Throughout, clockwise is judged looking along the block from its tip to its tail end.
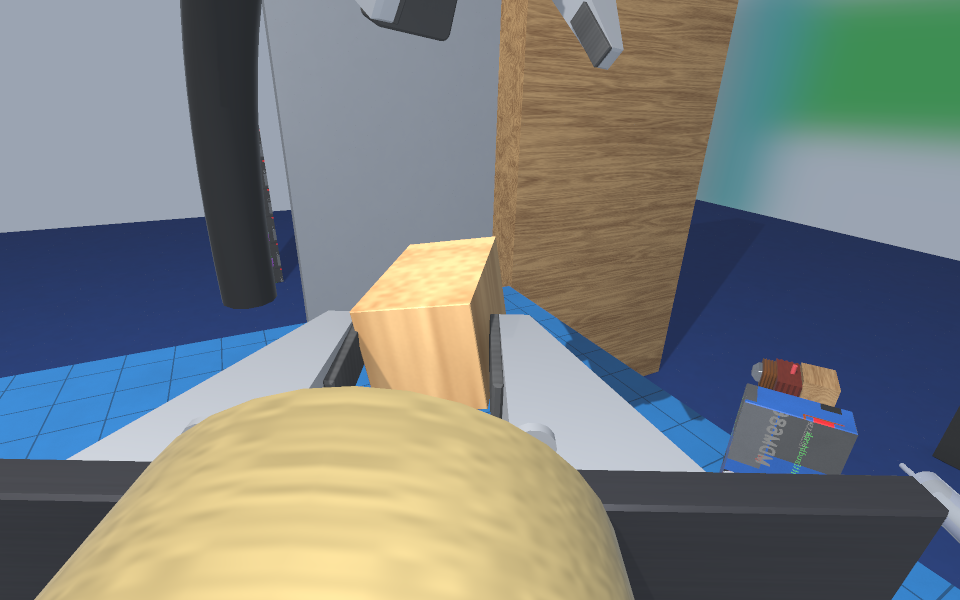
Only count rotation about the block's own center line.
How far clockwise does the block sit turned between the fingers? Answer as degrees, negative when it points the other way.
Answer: 9.5
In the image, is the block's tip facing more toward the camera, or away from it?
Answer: Away
